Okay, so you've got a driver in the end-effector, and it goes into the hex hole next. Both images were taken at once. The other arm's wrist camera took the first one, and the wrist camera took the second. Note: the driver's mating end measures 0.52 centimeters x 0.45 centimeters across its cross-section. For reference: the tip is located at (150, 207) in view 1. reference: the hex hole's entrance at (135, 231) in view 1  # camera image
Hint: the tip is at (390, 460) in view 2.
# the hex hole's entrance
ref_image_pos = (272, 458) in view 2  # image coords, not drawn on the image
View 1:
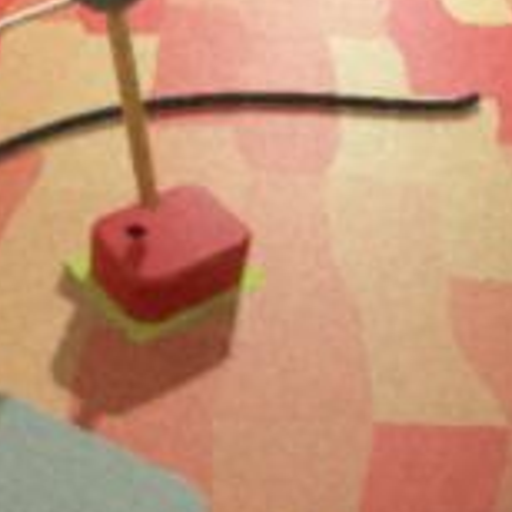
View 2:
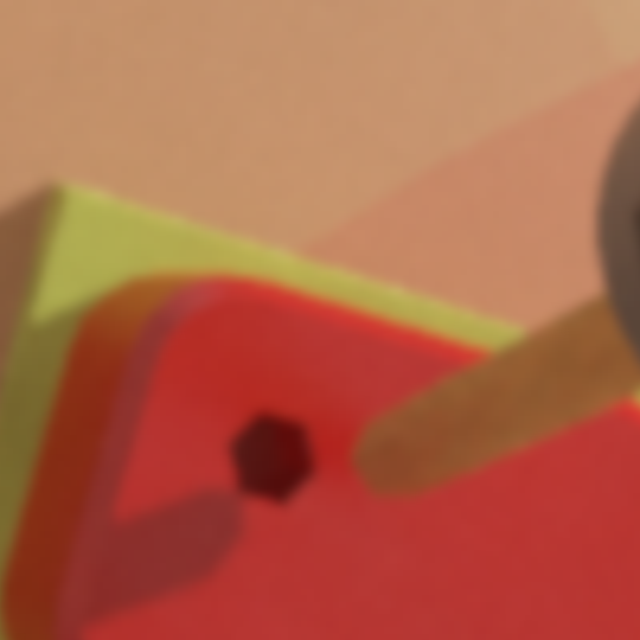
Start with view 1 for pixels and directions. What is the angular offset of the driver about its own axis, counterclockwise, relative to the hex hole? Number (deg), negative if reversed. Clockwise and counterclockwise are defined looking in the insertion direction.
18

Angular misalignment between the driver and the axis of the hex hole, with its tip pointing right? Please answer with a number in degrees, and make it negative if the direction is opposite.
12

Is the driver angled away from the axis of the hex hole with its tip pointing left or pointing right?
Right

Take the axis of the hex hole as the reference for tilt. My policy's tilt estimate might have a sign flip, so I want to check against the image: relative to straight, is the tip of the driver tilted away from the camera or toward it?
The tip is tilted toward the camera.

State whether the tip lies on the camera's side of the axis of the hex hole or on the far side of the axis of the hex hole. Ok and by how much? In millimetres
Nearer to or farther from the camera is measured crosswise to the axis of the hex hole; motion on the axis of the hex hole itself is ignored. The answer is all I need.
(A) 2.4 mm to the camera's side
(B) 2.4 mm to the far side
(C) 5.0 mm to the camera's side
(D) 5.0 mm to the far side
D

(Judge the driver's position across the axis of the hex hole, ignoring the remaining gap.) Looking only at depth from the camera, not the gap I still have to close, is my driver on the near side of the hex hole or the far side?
It's on the far side.
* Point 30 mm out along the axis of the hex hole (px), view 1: (143, 137)
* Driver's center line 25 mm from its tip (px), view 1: (136, 125)
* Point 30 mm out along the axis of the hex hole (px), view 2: (460, 496)
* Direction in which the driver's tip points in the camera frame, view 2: [-0.10, 0.27, 0.96]
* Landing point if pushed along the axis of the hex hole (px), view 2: (364, 455)
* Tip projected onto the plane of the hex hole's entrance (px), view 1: (148, 219)

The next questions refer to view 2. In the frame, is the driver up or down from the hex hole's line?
It's up from the line in the frame.

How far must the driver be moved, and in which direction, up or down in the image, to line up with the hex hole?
1.3 mm down
